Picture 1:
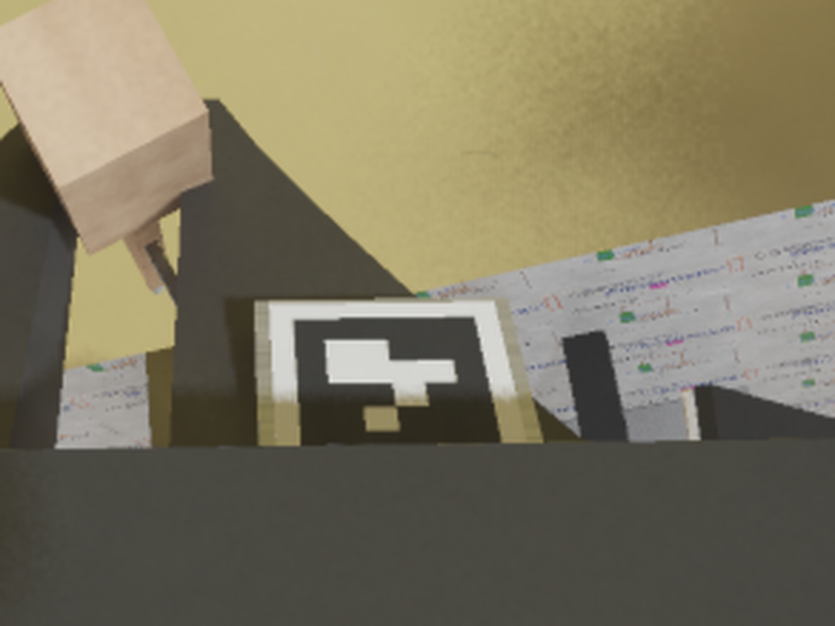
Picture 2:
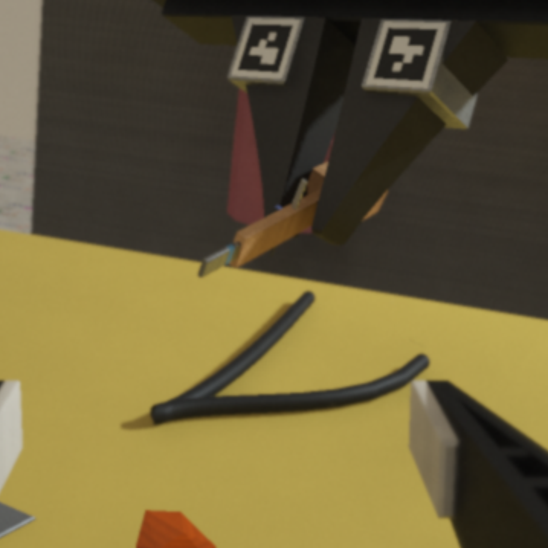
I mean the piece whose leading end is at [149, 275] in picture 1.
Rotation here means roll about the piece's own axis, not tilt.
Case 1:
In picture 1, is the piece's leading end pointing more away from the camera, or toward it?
away
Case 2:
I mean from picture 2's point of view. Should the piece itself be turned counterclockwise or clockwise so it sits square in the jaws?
counterclockwise
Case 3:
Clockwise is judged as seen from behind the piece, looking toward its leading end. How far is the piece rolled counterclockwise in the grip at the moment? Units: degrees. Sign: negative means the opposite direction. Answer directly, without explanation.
27.8
